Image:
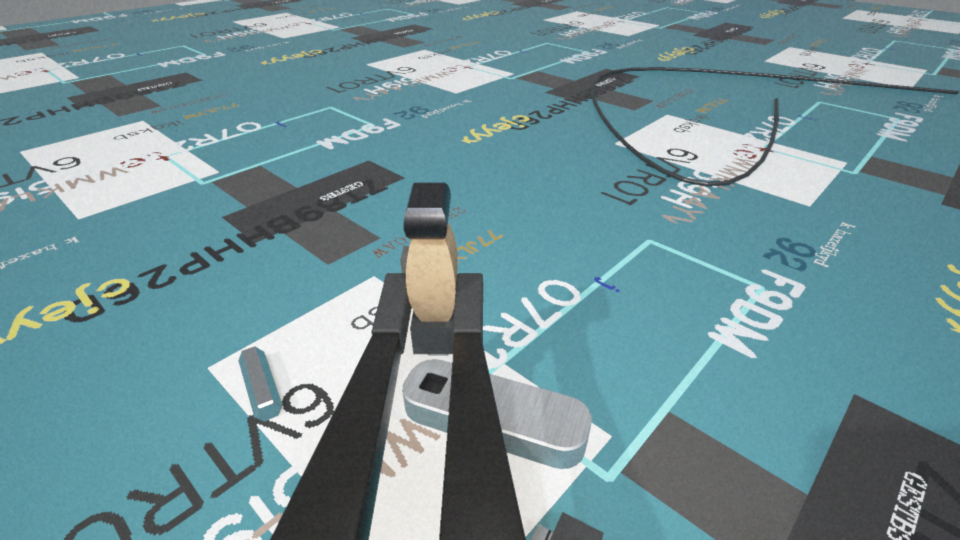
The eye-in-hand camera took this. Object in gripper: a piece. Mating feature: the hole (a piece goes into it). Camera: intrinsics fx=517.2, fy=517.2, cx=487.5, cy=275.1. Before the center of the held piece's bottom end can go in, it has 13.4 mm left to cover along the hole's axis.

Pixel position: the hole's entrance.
[433, 382]
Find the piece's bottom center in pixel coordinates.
[439, 348]
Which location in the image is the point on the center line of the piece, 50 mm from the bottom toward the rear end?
[429, 220]
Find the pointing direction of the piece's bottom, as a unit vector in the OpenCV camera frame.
[0.00, 0.79, 0.61]
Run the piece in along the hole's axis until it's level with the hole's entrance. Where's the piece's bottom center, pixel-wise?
[441, 375]
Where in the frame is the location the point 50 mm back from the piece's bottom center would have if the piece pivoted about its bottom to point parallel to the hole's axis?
[429, 220]
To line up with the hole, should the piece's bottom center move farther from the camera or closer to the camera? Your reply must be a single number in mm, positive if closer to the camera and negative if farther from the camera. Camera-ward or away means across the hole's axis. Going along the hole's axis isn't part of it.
3.0
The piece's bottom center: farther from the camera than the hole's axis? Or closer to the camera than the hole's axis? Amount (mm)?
Farther, 3.0 mm
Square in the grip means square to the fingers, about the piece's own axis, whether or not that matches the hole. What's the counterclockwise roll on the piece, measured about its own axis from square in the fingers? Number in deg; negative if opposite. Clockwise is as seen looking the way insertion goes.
0
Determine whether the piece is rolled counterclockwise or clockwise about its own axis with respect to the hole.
Counterclockwise
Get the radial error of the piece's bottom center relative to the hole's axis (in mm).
4.1 mm
